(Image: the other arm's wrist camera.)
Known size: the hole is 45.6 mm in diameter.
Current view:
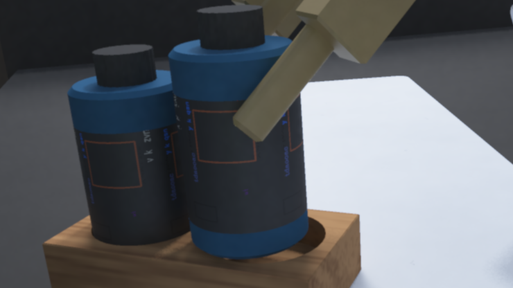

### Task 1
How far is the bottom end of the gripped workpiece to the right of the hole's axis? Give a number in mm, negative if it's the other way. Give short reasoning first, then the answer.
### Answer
Leading end at [250, 234], hole at [267, 235]
Gap along the axis ≈ 2.2 mm
Pushed straight in, it lands at [251, 239]
Its miss has a component of 16.0 px to the left
Scale that way ≈ 2.61 px/mm
Offset = 16.0 / 2.61 = 6.1 mm
Answer: -6.1
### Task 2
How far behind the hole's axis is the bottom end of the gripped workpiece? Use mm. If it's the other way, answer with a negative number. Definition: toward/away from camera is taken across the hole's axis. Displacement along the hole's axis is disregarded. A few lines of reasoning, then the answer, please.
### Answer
Leading end at [250, 234], hole at [267, 235]
Gap along the axis ≈ 2.2 mm
Pushed straight in, it lands at [251, 239]
Its miss has a component of 2.5 px toward the viewer
Scale that way ≈ 1.12 px/mm
Offset = 2.5 / 1.12 = 2.2 mm
Answer: -2.2
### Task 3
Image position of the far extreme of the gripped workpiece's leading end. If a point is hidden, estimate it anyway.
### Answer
[249, 213]
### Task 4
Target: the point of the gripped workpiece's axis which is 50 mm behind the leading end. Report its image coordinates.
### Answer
[239, 107]
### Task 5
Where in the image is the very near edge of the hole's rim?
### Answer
[270, 262]
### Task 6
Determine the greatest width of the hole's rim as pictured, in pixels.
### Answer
118 px
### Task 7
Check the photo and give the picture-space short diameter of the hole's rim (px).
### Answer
50 px
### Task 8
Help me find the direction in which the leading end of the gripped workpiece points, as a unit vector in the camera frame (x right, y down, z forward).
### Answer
[0.04, 0.94, 0.35]
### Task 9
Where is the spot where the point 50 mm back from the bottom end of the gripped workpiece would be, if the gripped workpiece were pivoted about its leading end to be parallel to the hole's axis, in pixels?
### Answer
[239, 107]
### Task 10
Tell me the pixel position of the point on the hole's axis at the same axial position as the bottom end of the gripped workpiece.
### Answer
[266, 230]
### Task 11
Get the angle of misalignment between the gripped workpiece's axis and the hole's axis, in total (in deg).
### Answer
0°
